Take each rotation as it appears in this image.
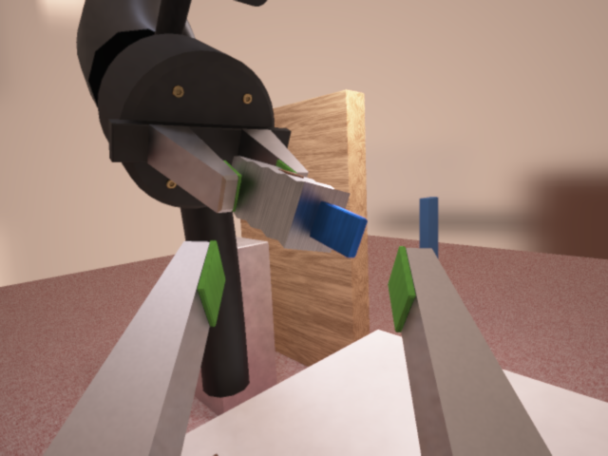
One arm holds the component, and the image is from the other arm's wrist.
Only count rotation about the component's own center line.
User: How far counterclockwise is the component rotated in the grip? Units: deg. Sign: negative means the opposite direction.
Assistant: -14
